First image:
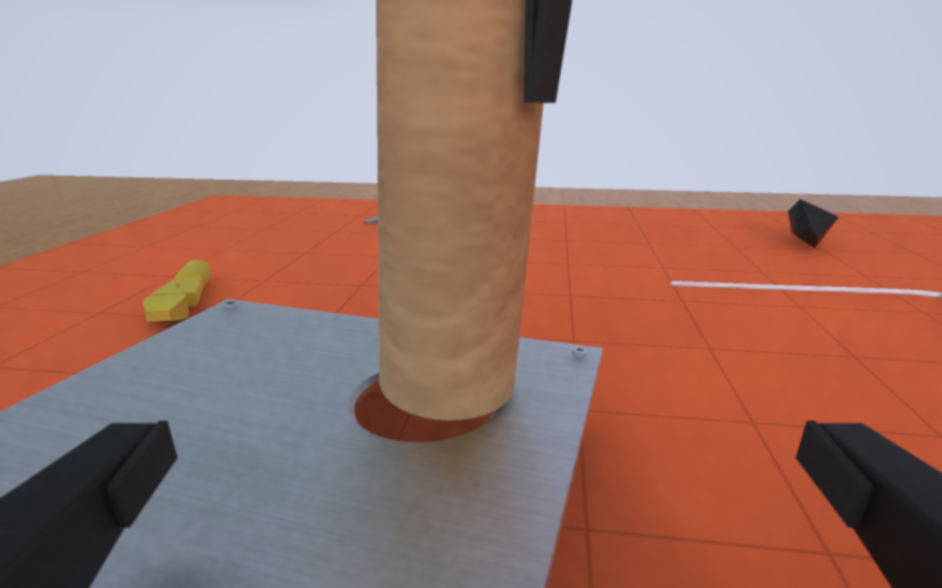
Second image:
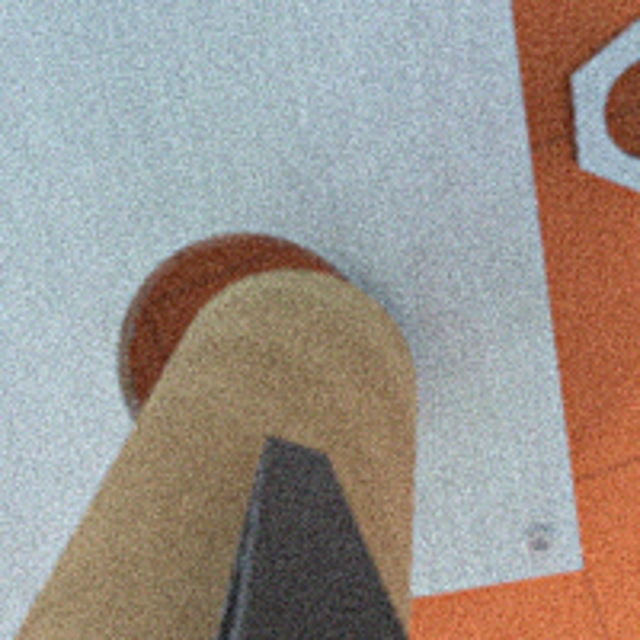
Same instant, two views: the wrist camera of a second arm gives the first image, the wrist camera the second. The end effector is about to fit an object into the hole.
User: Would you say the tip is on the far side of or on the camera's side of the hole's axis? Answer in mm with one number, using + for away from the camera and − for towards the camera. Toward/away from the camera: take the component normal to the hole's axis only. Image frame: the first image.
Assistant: 4
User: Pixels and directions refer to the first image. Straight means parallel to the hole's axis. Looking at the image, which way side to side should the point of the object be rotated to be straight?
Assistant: Right
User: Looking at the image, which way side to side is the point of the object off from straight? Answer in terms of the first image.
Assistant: Left
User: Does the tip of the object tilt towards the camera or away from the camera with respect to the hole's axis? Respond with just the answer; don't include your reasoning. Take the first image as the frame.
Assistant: Away
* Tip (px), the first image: (447, 379)
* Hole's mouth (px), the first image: (424, 397)
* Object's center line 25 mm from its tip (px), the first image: (451, 282)
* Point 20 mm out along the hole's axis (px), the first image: (422, 318)
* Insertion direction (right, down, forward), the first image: [0.00, 0.94, 0.35]
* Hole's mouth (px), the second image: (248, 369)
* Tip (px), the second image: (295, 391)
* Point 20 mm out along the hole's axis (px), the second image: (231, 411)
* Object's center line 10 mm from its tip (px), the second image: (287, 419)
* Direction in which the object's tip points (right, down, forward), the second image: [0.08, -0.49, 0.87]
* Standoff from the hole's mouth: 2 mm
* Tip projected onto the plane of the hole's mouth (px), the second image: (296, 386)
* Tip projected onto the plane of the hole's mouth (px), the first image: (447, 388)
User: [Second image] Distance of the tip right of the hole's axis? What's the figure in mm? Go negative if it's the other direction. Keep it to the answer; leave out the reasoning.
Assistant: 7
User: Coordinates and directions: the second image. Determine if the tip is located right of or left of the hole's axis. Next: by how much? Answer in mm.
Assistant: 7 mm right
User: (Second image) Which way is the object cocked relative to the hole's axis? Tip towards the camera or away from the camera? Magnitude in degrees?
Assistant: 5° towards
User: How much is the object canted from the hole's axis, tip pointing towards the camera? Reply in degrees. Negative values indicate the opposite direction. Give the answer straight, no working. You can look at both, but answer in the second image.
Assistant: 5
